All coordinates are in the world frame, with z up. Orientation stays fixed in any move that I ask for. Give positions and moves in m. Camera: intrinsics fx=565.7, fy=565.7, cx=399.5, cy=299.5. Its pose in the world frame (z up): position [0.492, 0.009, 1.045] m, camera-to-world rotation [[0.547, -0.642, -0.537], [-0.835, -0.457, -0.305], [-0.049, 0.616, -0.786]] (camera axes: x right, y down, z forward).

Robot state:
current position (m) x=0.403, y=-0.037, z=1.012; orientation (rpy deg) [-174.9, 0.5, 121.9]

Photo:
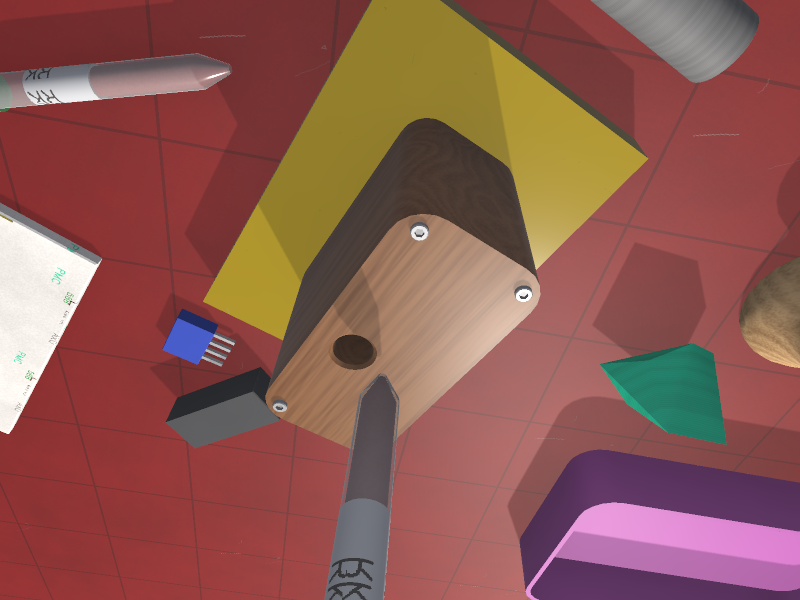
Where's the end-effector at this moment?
x=0.403, y=-0.037, z=1.012
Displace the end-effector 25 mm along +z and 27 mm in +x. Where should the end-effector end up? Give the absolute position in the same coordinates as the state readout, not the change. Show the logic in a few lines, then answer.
Now at x=0.403, y=-0.037, z=1.012
Move by x=0.027, y=0.000, z=0.025
x: 0.403 + 0.027 = 0.430
y: -0.037 + 0.000 = -0.037
z: 1.012 + 0.025 = 1.037
Answer: x=0.430, y=-0.037, z=1.037
